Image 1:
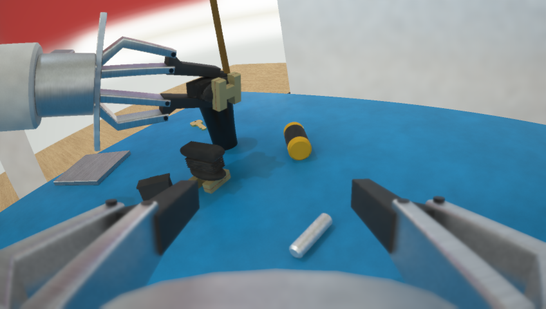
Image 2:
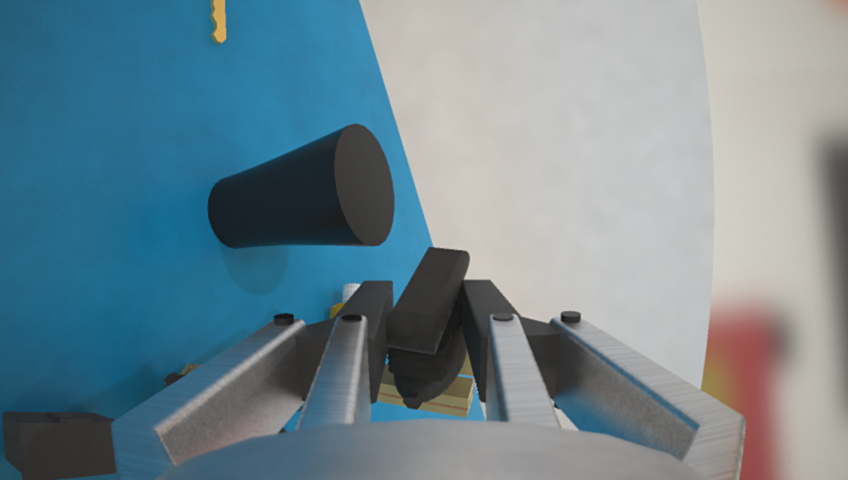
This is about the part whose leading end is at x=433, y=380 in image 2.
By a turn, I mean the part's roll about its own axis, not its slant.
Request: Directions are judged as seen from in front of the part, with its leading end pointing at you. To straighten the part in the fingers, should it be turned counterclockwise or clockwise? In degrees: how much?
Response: clockwise, 16°
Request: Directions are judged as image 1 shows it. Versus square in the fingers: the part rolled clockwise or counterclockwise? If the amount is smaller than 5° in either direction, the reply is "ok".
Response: counterclockwise
